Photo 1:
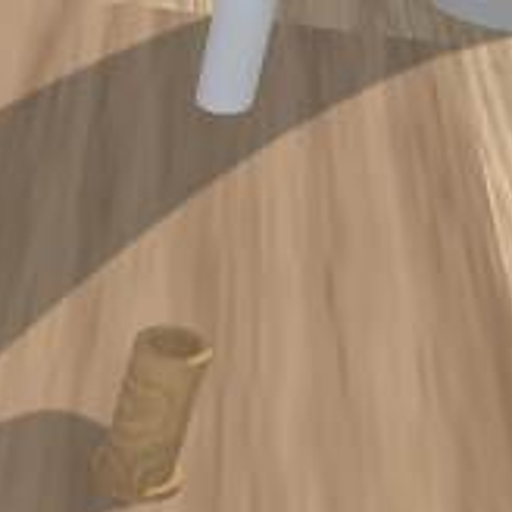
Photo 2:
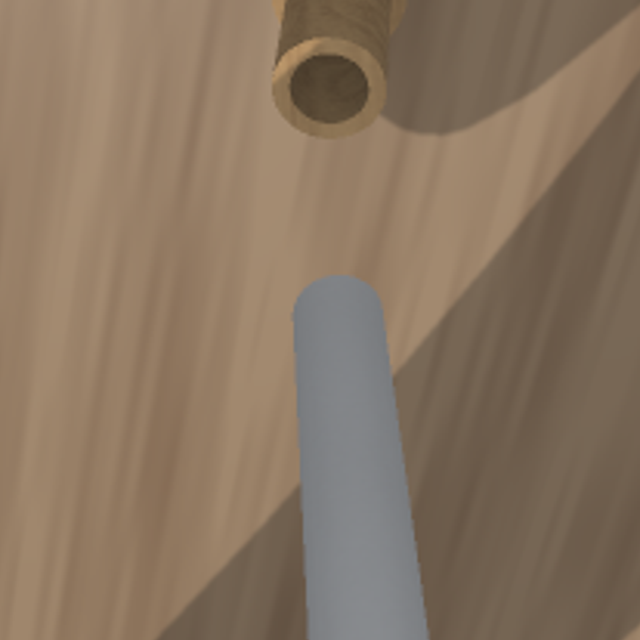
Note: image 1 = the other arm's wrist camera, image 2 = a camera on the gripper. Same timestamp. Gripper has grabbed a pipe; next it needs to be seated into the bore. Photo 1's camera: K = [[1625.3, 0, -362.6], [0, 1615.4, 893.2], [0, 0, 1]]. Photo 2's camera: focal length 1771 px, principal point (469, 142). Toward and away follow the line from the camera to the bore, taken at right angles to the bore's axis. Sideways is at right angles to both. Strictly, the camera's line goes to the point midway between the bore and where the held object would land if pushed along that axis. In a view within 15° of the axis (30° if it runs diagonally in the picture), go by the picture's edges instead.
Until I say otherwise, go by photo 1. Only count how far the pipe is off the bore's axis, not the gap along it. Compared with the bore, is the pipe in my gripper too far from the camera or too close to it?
It's too far from the camera.
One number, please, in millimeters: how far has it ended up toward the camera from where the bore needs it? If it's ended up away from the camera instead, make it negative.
-1.7 mm
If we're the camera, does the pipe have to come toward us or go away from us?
toward us
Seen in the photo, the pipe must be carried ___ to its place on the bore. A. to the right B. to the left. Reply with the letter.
A
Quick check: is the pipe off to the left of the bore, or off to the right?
It's off to the left.
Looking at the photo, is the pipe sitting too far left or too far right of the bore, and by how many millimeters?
Too far left, 3.5 mm
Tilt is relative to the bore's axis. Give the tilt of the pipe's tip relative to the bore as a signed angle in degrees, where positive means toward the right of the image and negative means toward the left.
+4°
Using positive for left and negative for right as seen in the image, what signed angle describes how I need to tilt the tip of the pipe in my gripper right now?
4°
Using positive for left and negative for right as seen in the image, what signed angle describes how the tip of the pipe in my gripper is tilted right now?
-4°
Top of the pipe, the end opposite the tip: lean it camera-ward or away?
Away
